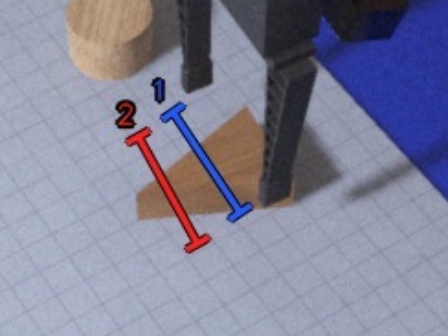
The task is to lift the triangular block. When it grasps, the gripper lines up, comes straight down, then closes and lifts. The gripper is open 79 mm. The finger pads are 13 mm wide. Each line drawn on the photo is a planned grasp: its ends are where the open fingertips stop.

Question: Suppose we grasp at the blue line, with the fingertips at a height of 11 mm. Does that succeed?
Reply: Yes.
